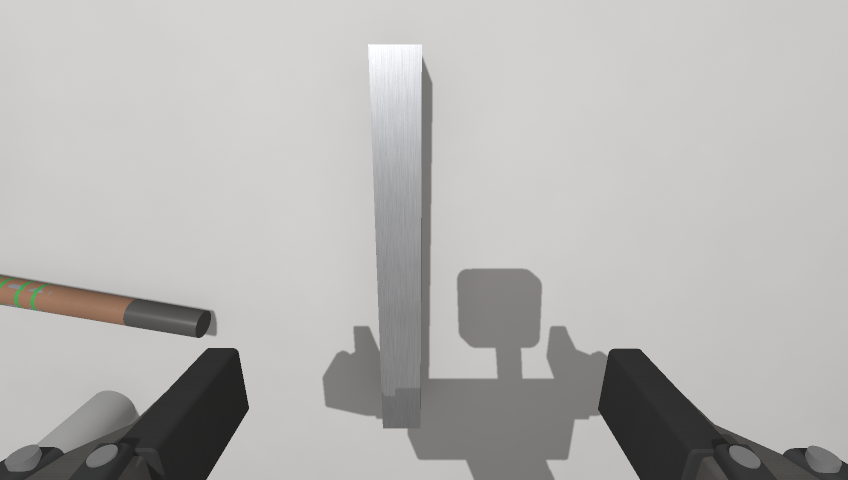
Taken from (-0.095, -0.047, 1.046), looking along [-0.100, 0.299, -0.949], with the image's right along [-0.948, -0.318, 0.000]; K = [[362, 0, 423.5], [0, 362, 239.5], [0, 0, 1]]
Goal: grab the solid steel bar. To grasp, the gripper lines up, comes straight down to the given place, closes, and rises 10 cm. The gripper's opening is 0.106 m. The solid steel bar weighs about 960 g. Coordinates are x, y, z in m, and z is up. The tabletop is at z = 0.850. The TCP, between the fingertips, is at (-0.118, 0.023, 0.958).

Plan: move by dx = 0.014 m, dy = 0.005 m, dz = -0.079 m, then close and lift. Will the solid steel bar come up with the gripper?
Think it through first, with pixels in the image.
Open fingertips: (288, 273) and (498, 273)
Their height above the table: 0.029 m
Way in: clear.
Between the pads: nothing. They close 0.002 m short of it.
Answer: No.

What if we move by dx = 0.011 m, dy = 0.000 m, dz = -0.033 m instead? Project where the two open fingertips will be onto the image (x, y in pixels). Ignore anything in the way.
(257, 313) and (536, 313)

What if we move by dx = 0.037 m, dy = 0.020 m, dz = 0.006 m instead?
(93, 416) and (463, 416)

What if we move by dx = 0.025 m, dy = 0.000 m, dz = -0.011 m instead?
(180, 335) and (514, 336)

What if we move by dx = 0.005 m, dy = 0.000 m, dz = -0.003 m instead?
(233, 367) and (582, 368)

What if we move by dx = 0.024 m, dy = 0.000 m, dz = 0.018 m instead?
(109, 404) and (547, 405)

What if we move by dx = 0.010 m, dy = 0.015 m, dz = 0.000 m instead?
(204, 409) and (550, 409)

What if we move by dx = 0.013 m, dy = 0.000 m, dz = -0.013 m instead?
(224, 343) and (549, 343)

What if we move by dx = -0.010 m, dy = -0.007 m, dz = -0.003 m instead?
(285, 363) and (636, 363)
